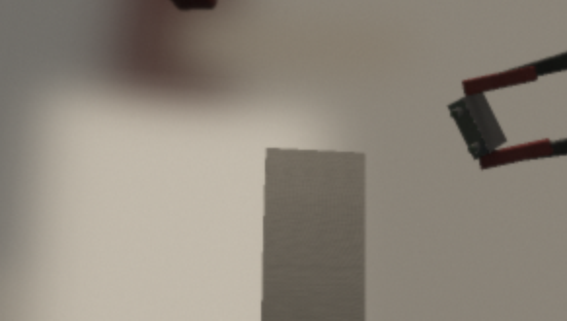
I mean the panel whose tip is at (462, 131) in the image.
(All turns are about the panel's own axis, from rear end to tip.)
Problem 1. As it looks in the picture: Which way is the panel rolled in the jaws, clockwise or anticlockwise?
Anticlockwise
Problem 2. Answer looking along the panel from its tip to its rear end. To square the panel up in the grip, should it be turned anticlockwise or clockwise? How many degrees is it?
Clockwise, 16 degrees
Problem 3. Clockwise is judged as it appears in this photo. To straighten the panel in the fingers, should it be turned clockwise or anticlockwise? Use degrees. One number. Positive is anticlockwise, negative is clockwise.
-16
